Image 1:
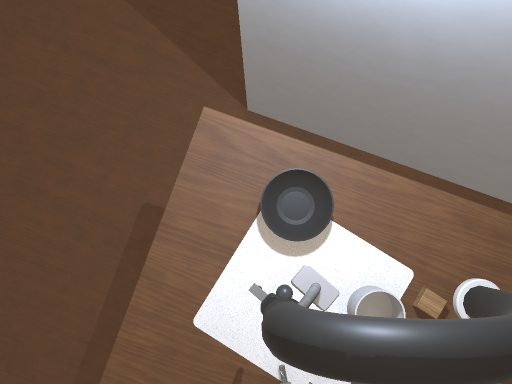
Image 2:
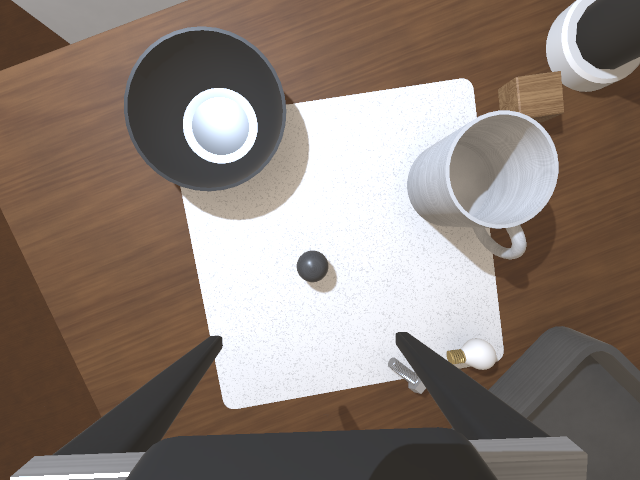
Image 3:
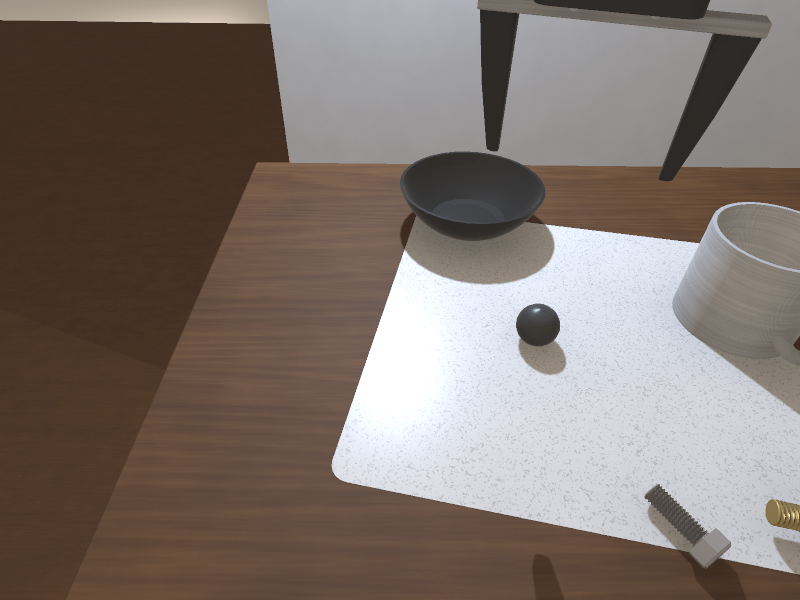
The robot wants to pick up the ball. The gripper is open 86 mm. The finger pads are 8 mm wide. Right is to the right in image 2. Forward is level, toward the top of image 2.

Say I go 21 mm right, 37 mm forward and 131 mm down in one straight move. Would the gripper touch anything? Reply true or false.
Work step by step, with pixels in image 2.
Path of the gripper's tip: (310, 340) to (330, 243)
Height above the table: 152 mm to 21 mm
Nothing is in the way.
Answer: false
